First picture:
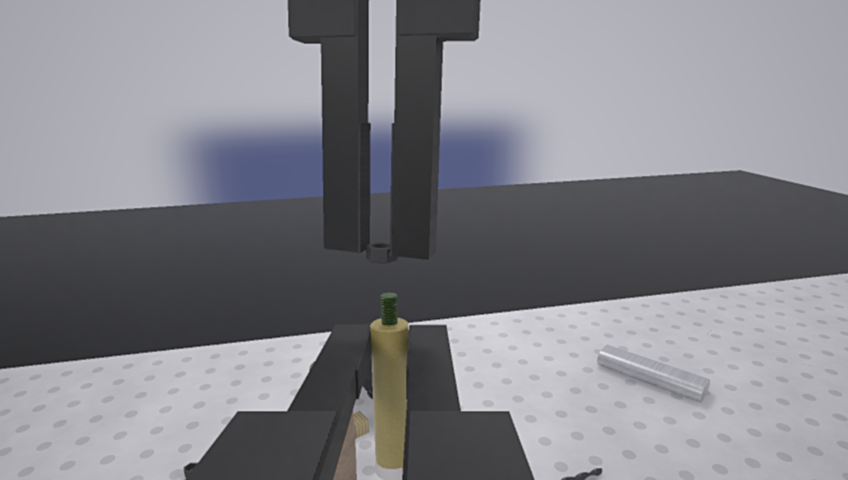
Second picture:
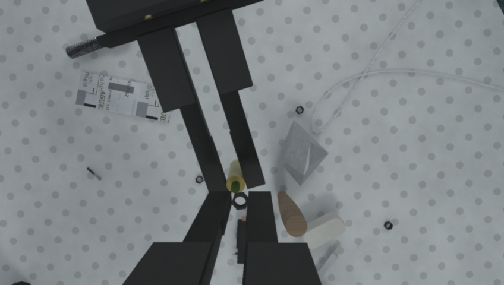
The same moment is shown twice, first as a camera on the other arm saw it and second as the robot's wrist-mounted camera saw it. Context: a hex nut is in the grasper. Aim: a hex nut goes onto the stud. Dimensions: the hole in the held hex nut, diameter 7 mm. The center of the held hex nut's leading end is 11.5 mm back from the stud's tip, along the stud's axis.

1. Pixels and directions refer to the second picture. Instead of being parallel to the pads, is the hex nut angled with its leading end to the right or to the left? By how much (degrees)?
Hard to tell from this view: probably between 25° left and 4° right. A closer look or another angle would help.

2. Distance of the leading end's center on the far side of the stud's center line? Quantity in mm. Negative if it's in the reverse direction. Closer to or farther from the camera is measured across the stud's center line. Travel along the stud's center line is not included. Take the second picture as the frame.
+3.2

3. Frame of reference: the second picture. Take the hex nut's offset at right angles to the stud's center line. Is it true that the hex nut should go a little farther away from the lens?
No

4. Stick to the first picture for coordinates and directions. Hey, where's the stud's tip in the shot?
(388, 295)

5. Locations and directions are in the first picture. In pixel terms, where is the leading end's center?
(381, 259)

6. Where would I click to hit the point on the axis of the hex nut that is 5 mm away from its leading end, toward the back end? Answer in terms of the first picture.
(381, 246)

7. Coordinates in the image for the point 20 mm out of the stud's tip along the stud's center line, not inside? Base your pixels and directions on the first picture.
(387, 238)

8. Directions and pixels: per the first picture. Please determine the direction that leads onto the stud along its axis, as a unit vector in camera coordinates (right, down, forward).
[0.01, 0.98, 0.22]

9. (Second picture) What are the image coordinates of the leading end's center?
(240, 199)

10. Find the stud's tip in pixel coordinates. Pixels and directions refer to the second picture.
(235, 188)

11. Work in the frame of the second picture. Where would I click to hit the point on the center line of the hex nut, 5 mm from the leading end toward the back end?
(240, 202)

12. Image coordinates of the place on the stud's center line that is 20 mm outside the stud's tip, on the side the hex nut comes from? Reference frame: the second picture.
(234, 198)

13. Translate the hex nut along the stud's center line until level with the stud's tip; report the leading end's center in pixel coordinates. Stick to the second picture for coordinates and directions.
(240, 193)

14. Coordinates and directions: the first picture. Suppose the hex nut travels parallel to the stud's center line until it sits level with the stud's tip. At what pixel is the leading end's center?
(382, 291)

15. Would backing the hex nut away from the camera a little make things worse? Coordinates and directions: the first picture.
Yes

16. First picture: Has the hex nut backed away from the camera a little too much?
Yes

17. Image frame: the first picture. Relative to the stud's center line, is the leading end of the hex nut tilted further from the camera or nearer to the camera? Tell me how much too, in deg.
further, 1°
